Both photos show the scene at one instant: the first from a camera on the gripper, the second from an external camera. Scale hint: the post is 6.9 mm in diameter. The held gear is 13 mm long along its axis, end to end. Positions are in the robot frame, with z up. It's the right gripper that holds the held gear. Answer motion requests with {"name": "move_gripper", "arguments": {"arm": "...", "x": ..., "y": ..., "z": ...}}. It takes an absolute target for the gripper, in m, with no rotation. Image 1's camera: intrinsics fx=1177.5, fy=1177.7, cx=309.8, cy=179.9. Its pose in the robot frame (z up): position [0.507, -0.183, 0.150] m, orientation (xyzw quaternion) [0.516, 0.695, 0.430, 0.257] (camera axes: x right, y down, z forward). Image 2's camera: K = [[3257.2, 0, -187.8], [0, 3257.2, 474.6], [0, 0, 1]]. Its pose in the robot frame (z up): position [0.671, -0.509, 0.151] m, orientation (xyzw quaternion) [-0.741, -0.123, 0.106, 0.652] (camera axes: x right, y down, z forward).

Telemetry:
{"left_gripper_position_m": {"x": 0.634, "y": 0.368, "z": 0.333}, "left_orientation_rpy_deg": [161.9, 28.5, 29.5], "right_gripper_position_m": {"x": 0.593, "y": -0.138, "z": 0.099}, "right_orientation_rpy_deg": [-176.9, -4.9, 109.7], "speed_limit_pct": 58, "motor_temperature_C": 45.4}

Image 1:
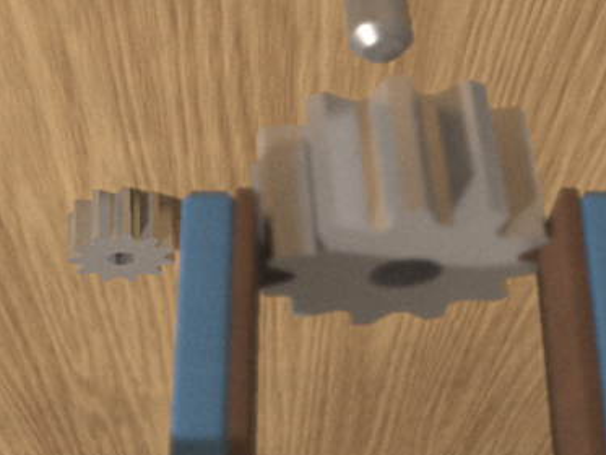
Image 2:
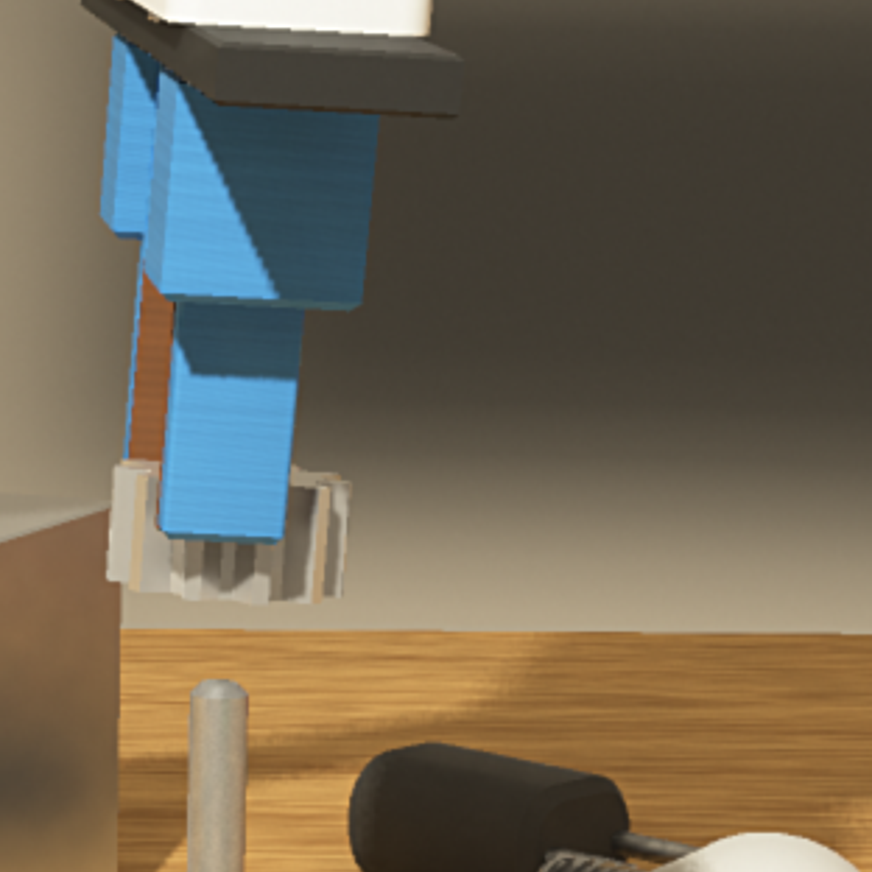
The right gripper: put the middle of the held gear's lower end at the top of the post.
{"name": "move_gripper", "arguments": {"arm": "right", "x": 0.593, "y": -0.137, "z": 0.087}}
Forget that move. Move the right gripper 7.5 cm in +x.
{"name": "move_gripper", "arguments": {"arm": "right", "x": 0.668, "y": -0.138, "z": 0.099}}
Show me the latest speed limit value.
58%
